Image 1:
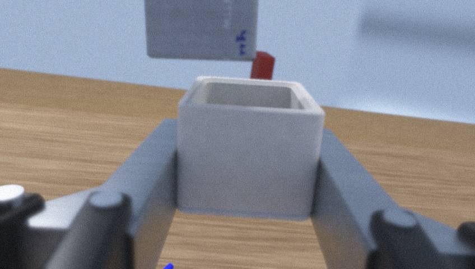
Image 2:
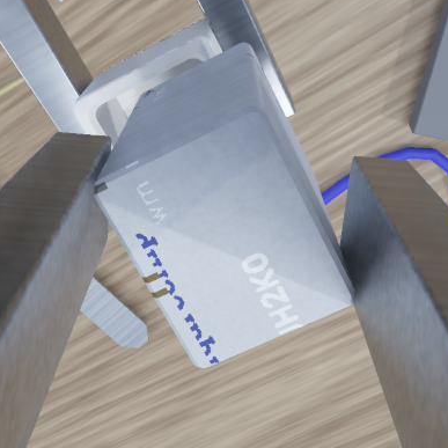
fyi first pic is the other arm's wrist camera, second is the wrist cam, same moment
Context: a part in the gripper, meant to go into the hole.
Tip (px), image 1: (207, 52)
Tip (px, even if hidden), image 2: (226, 135)
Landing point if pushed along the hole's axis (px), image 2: (227, 122)
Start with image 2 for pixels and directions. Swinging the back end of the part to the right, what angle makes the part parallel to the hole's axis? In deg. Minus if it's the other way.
-1
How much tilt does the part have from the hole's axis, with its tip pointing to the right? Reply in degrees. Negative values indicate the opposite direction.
-1
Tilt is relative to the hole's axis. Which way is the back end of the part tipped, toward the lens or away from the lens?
Toward the lens
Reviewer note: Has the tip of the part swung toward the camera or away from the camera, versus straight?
The tip has swung 2° away from the camera.
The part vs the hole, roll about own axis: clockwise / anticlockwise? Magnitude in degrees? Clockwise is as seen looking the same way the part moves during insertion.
Clockwise, 1°
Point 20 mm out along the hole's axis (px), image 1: (256, 14)
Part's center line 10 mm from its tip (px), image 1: (207, 12)
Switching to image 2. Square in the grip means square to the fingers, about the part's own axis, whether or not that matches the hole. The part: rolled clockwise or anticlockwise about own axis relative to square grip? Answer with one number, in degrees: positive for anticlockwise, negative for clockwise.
+32
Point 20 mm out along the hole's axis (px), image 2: (172, 181)
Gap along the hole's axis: 9.7 mm
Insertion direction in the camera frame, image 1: [-0.06, 0.95, 0.32]
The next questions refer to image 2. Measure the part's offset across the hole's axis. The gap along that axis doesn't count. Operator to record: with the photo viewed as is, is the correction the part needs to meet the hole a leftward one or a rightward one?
Leftward
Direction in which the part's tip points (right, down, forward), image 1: [-0.03, 0.94, 0.33]
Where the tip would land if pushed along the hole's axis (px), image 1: (206, 88)
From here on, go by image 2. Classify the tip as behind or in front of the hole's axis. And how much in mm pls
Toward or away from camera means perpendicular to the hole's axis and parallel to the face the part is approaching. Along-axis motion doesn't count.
In front, 7.9 mm
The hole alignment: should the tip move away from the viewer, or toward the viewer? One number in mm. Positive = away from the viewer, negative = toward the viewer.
+7.9
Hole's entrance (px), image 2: (180, 149)
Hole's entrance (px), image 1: (250, 91)
